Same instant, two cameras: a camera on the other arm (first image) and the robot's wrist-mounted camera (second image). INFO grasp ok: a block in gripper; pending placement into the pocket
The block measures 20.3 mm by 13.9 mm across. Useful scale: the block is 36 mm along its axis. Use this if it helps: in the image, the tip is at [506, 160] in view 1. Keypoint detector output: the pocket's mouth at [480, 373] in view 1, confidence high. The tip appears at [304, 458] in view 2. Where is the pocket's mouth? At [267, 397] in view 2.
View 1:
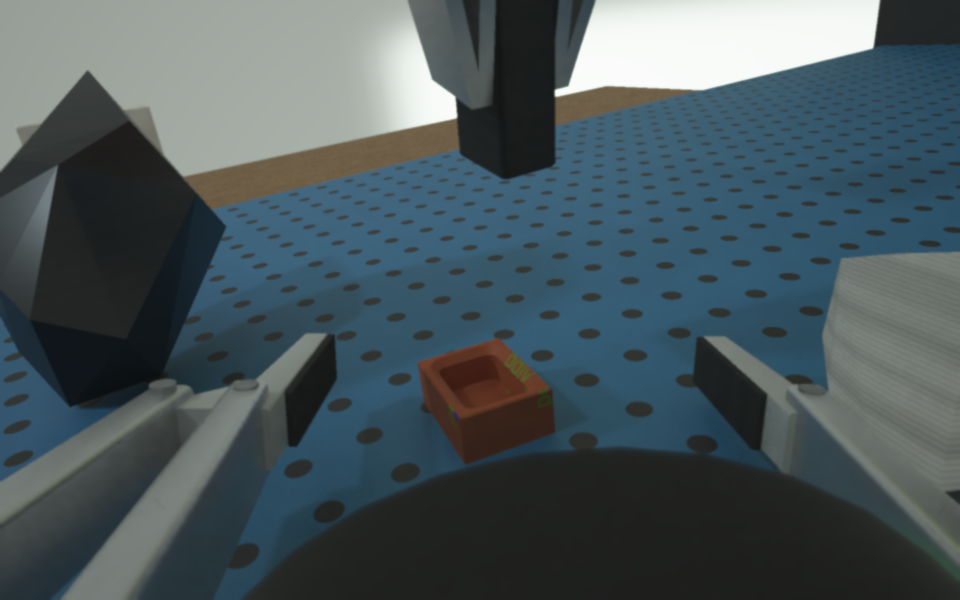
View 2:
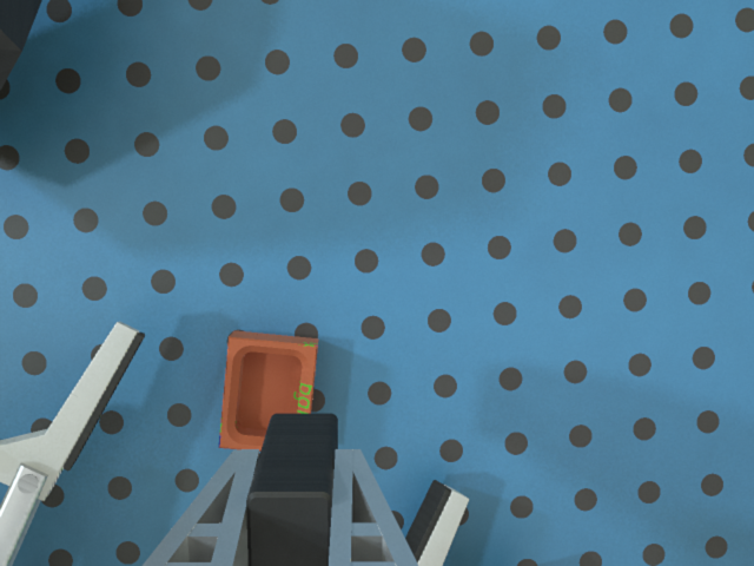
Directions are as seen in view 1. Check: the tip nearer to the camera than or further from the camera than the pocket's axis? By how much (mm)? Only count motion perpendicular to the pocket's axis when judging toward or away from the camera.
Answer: 4 mm further
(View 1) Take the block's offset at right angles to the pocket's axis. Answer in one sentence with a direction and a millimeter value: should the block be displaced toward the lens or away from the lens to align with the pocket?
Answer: It should be displaced 4 mm toward the lens.
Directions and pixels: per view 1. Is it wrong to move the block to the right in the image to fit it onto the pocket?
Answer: Yes
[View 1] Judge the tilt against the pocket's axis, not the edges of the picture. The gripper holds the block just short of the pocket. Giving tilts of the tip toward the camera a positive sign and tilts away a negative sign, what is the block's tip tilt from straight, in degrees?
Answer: -8°
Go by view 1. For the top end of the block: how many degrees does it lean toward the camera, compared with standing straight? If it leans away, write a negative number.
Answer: +8°
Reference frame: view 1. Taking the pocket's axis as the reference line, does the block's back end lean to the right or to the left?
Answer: right
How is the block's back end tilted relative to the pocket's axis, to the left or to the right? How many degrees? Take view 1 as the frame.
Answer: 2 degrees right
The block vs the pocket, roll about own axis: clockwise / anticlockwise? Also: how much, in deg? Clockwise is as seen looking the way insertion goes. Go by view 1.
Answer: 6 degrees anticlockwise
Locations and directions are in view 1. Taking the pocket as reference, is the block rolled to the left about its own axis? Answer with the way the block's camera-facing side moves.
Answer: no
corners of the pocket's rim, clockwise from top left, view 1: [434, 363], [492, 346], [531, 385], [467, 406]
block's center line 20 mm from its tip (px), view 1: [502, 67]
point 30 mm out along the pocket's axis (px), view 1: [467, 262]
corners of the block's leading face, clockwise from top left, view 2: [273, 415], [335, 415], [335, 500], [275, 500]
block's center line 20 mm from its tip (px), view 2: [297, 504]
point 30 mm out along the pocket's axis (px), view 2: [257, 424]
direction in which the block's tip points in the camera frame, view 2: [-0.02, -0.21, 0.98]
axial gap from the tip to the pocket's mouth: 51 mm
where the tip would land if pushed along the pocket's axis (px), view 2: [311, 403]
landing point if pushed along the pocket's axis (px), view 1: [524, 361]
